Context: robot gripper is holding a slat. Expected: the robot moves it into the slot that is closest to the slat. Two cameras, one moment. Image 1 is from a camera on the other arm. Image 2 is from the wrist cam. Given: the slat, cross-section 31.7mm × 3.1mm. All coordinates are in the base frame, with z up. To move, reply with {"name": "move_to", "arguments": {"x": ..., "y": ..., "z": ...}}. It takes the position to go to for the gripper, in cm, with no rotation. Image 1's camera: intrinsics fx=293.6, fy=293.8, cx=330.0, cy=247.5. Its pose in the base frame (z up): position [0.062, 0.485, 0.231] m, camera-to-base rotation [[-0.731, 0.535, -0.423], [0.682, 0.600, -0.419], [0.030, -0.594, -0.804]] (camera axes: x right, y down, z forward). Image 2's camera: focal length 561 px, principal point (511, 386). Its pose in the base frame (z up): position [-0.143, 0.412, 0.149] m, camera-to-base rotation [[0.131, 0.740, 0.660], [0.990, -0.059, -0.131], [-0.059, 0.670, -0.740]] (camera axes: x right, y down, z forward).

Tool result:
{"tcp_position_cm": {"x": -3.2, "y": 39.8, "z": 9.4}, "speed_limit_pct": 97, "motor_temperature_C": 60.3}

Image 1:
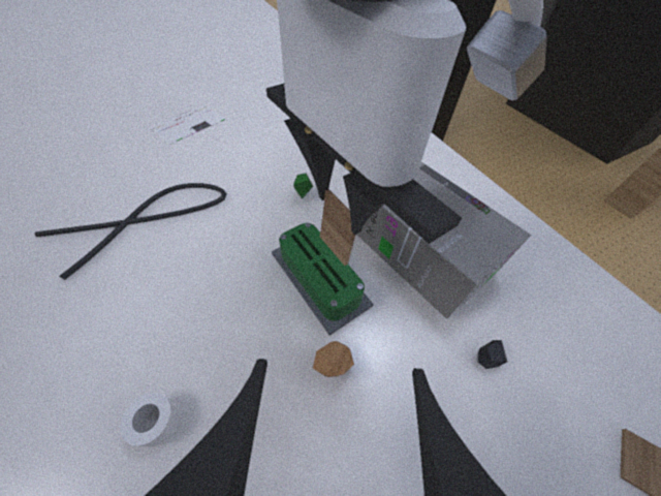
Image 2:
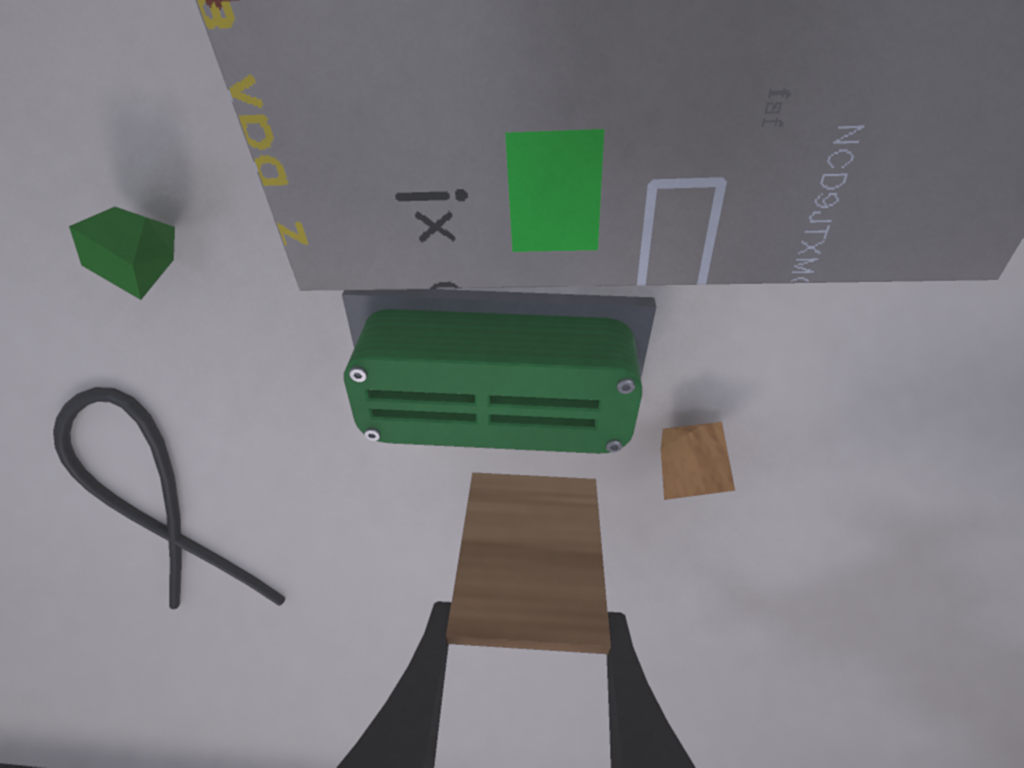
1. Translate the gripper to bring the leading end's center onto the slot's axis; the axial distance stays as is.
{"name": "move_to", "arguments": {"x": -3.2, "y": 40.0, "z": 9.4}}

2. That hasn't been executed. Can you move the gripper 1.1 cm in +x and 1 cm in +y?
{"name": "move_to", "arguments": {"x": -2.1, "y": 40.8, "z": 9.4}}
